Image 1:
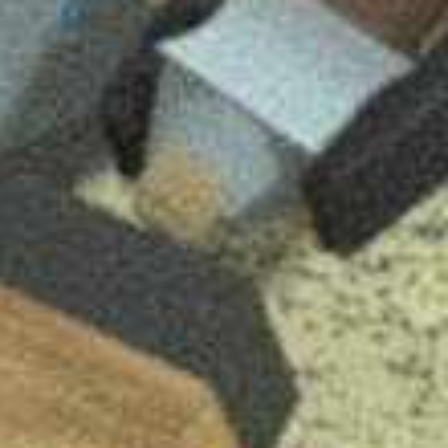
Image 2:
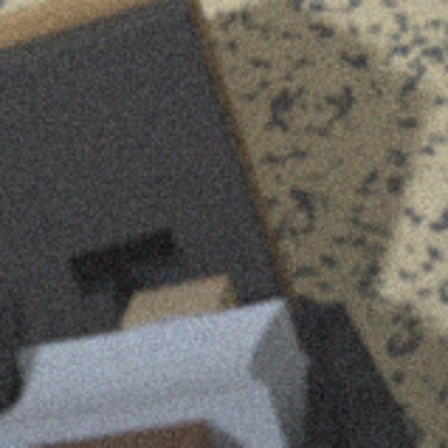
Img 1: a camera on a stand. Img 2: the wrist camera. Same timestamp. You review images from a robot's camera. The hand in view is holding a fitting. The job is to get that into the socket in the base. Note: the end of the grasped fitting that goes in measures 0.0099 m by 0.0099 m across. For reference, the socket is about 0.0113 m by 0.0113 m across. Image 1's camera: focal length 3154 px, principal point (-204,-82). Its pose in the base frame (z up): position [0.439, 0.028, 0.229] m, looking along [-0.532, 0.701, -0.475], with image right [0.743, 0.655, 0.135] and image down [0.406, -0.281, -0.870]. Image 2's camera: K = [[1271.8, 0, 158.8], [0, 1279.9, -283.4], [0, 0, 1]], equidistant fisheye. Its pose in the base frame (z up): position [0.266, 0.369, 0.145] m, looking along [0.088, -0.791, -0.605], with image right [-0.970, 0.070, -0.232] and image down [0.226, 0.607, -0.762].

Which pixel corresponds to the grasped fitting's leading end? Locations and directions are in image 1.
(160,237)

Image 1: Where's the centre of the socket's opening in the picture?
(174,305)

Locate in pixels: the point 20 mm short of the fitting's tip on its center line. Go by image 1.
(265,112)

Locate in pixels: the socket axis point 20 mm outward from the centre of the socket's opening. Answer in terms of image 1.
(252,161)

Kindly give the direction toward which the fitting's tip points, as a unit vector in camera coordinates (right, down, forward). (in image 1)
[-0.65, 0.73, -0.18]

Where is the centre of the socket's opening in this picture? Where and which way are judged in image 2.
(136,291)

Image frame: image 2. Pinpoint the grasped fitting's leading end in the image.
(198,317)

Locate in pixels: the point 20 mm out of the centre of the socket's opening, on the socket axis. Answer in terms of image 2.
(133,364)

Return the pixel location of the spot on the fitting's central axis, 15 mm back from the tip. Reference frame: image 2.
(173,386)

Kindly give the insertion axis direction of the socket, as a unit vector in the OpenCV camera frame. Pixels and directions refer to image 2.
[0.00, 0.08, 1.00]

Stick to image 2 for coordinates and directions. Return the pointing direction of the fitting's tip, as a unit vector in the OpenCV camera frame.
[0.18, 0.00, 0.98]

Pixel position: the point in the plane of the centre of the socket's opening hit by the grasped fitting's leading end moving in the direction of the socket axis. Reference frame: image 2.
(196,292)

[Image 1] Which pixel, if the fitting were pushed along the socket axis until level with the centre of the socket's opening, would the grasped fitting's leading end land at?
(132,290)

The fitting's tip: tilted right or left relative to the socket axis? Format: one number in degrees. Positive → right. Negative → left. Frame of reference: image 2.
+11

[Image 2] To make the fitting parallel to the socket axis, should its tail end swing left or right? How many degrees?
right, 11°

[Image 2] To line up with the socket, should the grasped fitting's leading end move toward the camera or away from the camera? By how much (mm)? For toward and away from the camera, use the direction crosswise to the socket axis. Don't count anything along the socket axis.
toward, 0.3 mm

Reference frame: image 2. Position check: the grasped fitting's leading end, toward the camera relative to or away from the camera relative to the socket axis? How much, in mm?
away, 0.3 mm

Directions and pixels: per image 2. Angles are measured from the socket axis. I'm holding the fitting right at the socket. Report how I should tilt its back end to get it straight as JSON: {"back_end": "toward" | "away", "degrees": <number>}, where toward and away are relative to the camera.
{"back_end": "toward", "degrees": 4}

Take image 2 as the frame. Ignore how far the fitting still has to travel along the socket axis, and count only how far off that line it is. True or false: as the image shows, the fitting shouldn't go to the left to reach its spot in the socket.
False

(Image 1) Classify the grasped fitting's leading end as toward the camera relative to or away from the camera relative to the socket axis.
away

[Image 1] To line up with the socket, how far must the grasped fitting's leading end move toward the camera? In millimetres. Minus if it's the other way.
+3.9
